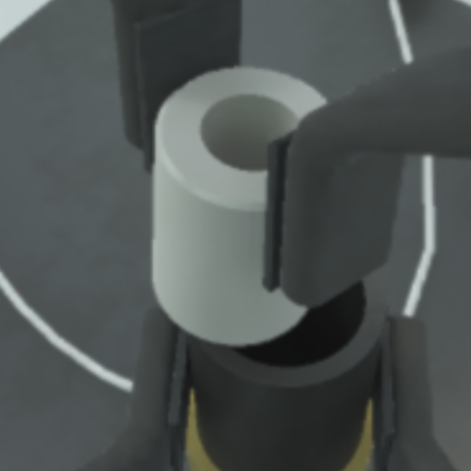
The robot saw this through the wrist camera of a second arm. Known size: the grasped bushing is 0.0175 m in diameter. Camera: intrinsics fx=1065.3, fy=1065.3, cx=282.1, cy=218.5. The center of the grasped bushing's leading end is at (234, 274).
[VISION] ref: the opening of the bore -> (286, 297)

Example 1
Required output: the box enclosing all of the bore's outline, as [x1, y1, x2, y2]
[206, 233, 365, 367]
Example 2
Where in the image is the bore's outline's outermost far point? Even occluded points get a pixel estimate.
(286, 233)
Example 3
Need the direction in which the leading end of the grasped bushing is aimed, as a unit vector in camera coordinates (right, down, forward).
[-0.11, 0.61, 0.79]
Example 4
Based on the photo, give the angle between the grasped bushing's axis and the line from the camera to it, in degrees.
35 degrees
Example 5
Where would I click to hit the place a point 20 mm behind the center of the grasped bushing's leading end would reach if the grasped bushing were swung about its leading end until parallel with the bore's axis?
(232, 152)
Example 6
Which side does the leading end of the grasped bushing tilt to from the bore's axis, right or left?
left
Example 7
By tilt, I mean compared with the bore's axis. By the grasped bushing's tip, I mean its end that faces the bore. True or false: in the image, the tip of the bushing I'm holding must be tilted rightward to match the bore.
True
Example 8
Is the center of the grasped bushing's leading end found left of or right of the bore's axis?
left
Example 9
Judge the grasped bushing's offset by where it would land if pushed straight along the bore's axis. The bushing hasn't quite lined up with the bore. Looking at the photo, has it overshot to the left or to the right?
It has overshot to the left.
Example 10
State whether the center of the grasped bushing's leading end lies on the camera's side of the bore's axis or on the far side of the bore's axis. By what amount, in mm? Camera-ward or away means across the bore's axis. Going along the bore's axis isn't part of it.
camera's side, 0.1 mm
